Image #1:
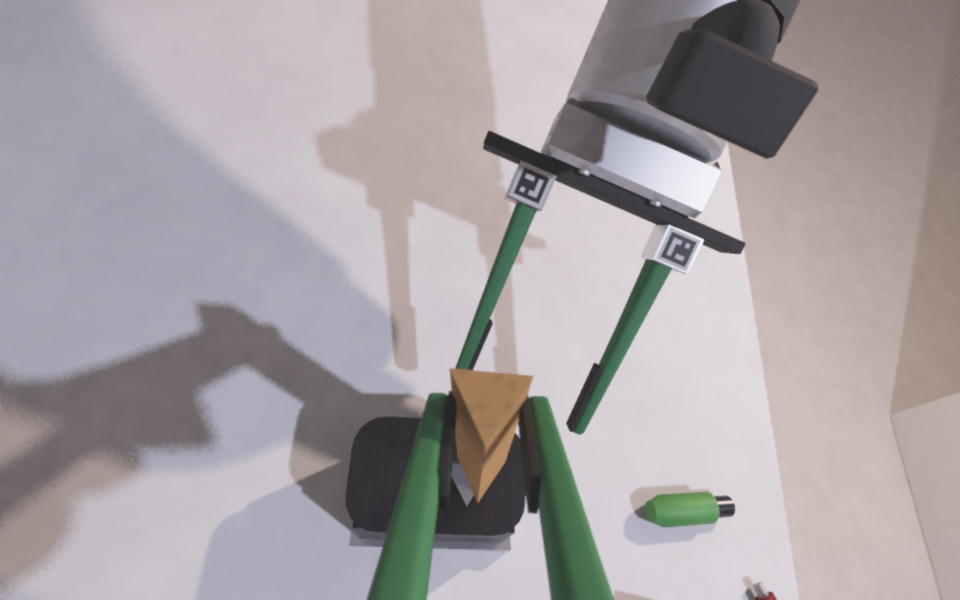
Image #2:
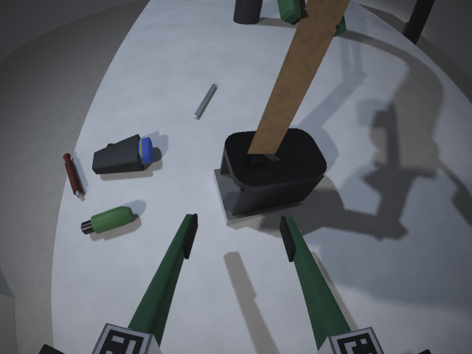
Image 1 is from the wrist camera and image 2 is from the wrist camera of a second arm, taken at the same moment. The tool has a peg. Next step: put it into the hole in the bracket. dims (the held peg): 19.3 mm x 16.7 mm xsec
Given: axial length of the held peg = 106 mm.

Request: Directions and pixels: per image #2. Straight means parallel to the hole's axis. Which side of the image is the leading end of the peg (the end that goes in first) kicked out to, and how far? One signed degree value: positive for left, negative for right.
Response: 3°

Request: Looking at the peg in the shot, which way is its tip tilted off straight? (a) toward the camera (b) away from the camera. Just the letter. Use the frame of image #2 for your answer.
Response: a

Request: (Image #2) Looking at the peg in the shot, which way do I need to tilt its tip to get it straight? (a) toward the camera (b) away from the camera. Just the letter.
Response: b

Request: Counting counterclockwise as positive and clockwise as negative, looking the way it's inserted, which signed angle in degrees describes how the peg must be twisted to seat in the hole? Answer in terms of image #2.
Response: 4°

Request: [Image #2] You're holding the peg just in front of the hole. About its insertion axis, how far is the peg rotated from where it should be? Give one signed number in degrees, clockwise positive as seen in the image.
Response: +4°

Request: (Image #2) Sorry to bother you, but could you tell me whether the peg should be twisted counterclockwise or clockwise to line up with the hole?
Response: Counterclockwise

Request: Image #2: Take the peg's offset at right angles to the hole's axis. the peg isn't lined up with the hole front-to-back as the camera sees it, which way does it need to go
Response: back, away from the camera

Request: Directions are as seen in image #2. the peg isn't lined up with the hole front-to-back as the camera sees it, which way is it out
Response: forward, toward the camera

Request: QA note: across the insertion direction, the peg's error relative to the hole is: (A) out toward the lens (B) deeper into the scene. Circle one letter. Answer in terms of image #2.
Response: A

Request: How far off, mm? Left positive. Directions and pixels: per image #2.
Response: 4 mm

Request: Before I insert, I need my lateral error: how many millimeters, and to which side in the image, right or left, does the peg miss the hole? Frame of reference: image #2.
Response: 4 mm, left

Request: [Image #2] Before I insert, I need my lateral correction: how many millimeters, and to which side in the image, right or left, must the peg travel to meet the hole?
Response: 4 mm, right
